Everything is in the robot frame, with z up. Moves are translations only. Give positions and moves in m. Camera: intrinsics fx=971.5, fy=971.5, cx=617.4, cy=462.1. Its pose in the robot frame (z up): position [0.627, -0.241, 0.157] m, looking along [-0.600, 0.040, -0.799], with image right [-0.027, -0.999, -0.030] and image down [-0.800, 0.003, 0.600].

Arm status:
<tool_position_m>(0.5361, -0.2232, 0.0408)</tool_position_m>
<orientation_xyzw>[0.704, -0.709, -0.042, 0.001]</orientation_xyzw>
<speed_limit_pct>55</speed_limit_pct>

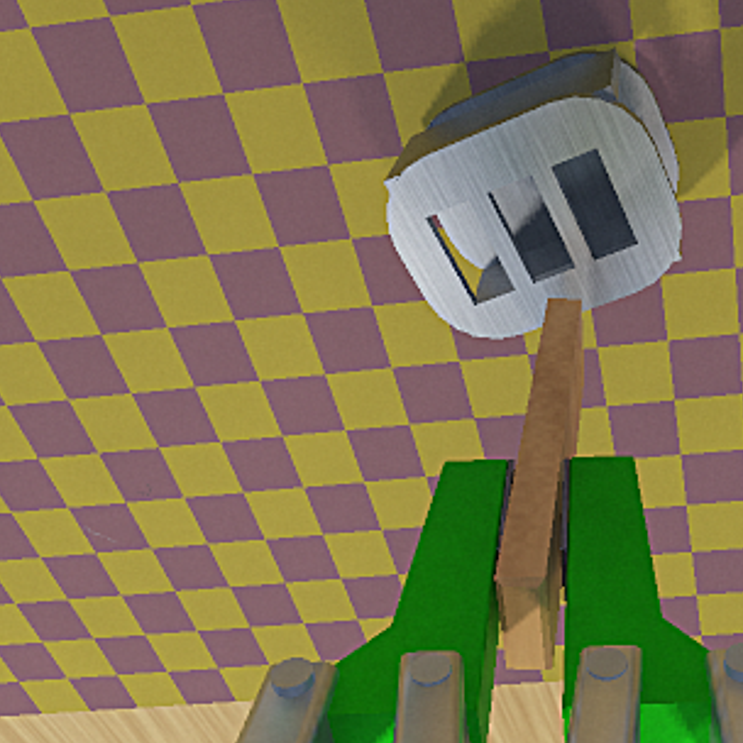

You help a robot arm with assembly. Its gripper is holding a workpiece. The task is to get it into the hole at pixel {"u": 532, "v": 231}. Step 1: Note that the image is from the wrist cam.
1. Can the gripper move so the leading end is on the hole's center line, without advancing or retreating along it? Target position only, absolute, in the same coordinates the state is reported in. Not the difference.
(0.5532, -0.2169, 0.0408)
